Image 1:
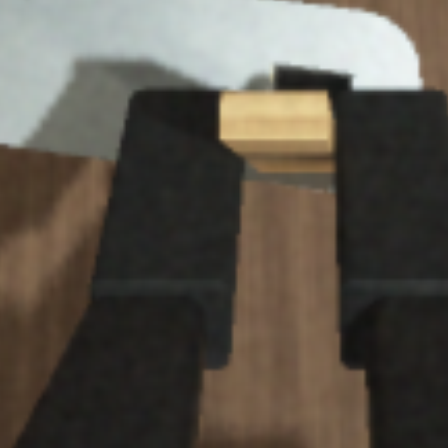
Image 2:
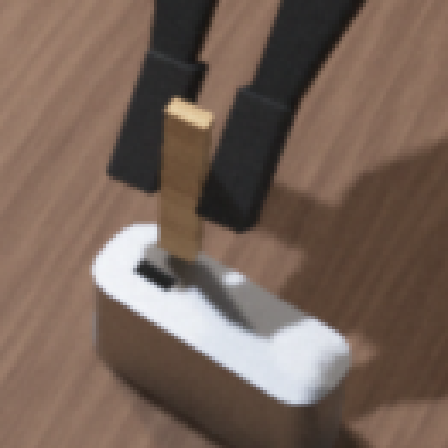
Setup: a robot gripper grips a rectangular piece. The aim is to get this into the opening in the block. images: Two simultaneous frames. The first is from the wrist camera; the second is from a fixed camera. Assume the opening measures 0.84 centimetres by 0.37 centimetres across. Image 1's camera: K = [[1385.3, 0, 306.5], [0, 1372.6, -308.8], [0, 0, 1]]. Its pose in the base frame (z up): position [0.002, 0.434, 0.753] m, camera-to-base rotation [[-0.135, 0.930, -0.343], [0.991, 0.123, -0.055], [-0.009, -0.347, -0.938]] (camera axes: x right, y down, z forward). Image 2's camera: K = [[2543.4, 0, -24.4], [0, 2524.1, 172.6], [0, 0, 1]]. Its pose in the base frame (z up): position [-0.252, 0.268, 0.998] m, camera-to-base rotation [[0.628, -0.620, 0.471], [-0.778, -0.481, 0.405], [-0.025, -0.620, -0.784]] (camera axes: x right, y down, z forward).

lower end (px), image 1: [298, 154]
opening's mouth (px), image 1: [310, 88]
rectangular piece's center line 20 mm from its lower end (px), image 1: [289, 140]
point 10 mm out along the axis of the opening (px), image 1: [309, 81]
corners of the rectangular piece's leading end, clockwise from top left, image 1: [260, 137], [336, 137], [336, 171], [259, 171]
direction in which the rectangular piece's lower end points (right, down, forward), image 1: [0.04, 0.38, 0.92]
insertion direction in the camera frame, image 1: [0.01, 0.35, 0.94]
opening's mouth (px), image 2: [155, 275]
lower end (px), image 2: [178, 248]
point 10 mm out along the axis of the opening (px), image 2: [157, 245]
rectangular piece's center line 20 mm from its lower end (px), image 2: [183, 189]
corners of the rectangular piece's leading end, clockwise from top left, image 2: [164, 233], [201, 251], [192, 263], [156, 246]
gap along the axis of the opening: 2 mm
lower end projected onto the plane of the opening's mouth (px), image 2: [178, 253]
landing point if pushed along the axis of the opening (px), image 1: [298, 155]

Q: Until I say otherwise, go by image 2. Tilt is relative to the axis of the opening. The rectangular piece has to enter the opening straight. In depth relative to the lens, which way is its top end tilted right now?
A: Toward the lens

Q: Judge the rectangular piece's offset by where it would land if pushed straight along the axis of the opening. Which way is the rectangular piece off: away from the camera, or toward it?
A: away

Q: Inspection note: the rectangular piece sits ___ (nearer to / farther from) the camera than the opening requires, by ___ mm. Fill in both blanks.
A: Farther from, 6 mm

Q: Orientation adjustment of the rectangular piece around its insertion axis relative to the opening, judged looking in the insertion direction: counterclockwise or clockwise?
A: clockwise

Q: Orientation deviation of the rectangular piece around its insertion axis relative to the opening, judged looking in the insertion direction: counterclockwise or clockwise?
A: counterclockwise

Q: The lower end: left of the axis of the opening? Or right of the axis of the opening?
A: right

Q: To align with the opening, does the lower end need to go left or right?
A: left

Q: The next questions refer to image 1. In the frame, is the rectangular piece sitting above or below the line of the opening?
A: Below

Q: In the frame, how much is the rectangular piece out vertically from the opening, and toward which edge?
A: 7 mm, toward the bottom edge
